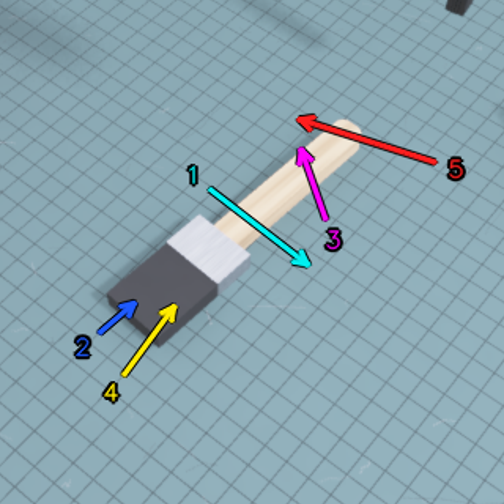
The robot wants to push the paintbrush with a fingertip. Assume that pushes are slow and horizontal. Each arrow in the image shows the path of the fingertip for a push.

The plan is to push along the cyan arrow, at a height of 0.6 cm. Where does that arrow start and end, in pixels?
From (210, 189) to (307, 264)

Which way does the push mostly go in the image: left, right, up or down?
right

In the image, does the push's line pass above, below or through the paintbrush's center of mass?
Above it

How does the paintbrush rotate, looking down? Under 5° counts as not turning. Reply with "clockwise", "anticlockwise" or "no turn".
clockwise
